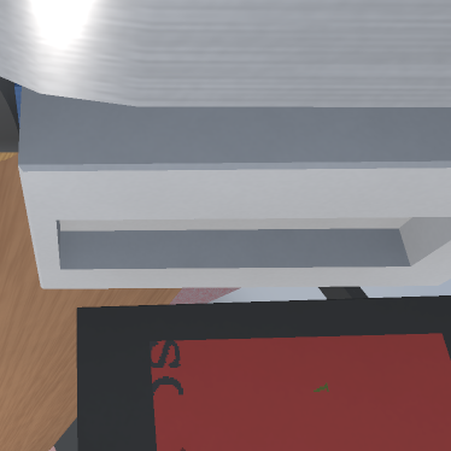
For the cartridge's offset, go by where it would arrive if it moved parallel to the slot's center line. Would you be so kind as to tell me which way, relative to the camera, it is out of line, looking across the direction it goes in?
Away from the camera

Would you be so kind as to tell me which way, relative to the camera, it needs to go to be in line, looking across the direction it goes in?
Toward the camera

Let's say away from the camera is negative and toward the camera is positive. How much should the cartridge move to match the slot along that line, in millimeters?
+6.9 mm

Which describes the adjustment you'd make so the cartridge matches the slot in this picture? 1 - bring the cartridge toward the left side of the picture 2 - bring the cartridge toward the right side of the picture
1

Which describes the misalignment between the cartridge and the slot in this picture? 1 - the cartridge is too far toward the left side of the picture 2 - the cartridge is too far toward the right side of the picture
2

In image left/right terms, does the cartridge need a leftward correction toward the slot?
Yes
